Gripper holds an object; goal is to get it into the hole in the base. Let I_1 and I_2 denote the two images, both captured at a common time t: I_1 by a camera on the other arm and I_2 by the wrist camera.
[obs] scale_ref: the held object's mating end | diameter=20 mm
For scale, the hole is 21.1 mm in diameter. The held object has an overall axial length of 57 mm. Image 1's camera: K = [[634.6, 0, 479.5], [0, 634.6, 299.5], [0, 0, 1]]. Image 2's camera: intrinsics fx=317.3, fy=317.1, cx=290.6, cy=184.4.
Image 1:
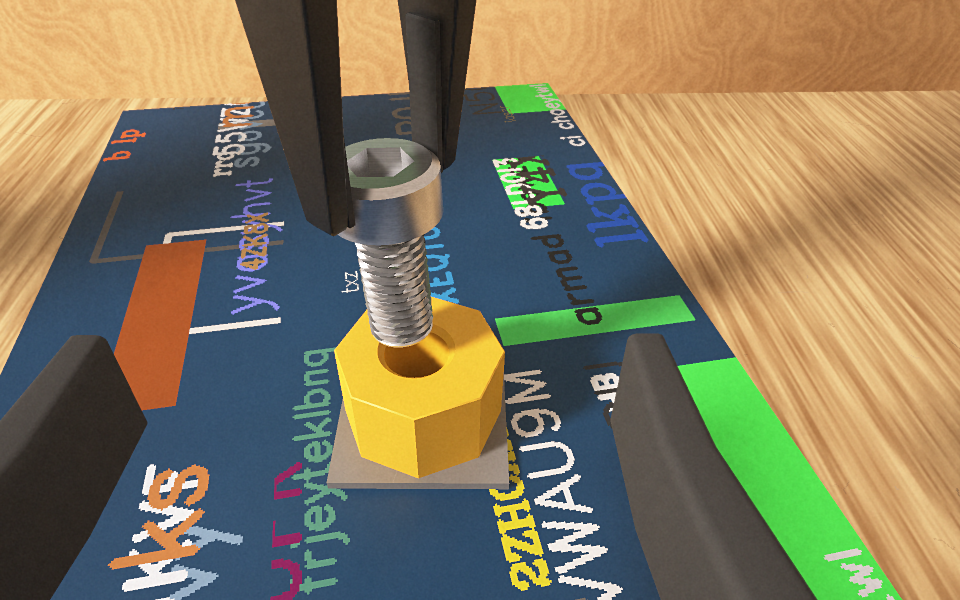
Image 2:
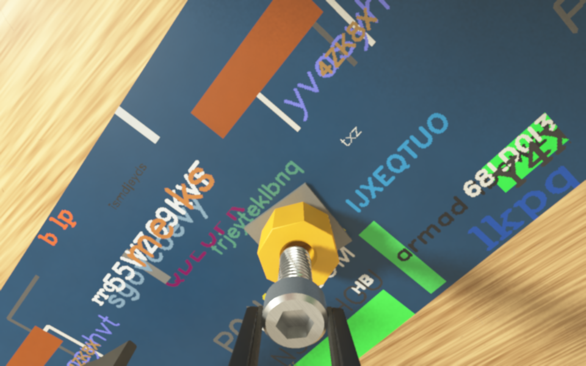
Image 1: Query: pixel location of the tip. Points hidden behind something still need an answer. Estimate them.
(402, 327)
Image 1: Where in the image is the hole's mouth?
(416, 348)
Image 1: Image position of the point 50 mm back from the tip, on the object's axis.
(382, 187)
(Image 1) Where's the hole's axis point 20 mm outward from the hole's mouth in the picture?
(413, 303)
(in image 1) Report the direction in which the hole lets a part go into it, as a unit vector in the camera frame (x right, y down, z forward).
[-0.02, 0.74, 0.67]
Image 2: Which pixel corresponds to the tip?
(295, 259)
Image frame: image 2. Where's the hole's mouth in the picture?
(298, 256)
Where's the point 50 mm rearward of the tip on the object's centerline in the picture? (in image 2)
(294, 313)
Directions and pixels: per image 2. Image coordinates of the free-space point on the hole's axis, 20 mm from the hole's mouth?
(298, 274)
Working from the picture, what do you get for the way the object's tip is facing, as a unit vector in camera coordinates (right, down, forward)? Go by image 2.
[0.02, -0.30, 0.95]
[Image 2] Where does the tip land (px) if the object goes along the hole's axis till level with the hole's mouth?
(295, 251)
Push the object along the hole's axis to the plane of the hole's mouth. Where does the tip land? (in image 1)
(404, 347)
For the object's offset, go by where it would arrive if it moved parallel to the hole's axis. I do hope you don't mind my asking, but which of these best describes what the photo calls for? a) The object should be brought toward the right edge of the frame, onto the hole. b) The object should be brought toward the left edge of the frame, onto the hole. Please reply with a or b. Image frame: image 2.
a
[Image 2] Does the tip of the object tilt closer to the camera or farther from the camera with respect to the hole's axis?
Farther
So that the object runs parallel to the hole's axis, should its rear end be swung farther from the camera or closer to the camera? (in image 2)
Farther
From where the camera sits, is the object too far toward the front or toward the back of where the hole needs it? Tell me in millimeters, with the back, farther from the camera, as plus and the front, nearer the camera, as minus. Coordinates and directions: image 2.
-4 mm
